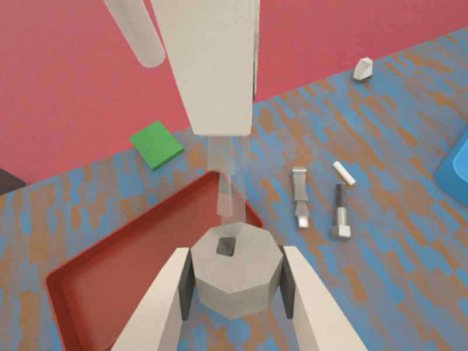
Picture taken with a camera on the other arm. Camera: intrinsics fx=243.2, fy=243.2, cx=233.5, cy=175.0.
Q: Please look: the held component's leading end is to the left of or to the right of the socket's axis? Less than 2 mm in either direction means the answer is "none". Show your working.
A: Leading end at [233, 228], socket at [226, 245]
Gap along the axis ≈ 6.5 mm
Pushed straight in, it lands at [234, 239]
Its miss has a component of 8.4 px right
Scale that way ≈ 2.27 px/mm
Offset = 8.4 / 2.27 = 3.7 mm
=> right
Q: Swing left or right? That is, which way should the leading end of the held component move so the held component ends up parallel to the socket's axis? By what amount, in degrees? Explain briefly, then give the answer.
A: Leading end at [233, 228]
30 mm back along its center line: [230, 166]
If it were straight, that would be at [230, 166]
The difference has a component of 0.0 px left
At about 2.67 px/mm, that's 0.0 / 2.67 = 0.0 mm
Its tail end leans asin(0.0 / 30) = 0° that way
=> 0°
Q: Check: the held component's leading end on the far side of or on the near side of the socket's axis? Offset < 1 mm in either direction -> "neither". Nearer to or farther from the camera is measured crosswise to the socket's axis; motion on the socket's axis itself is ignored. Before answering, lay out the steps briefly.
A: Leading end at [233, 228], socket at [226, 245]
Gap along the axis ≈ 6.5 mm
Pushed straight in, it lands at [234, 239]
Its miss has a component of 5.5 px to the far side
Scale that way ≈ 1.64 px/mm
Offset = 5.5 / 1.64 = 3.4 mm
=> far side
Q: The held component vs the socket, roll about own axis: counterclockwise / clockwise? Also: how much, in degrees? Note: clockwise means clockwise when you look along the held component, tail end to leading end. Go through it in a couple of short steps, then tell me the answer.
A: Across its leading end, its midline runs from [226, 226] to [240, 230]
Matched to the socket, that would run from [225, 227] to [241, 228]
So it's rolled about 18° clockwise
=> clockwise, 18°
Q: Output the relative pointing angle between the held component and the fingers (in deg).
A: 12°
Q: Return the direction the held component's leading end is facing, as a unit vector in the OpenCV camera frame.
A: [0.04, 0.88, 0.48]
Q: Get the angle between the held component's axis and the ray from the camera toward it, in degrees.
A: 49°
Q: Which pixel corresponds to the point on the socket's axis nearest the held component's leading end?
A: [225, 234]
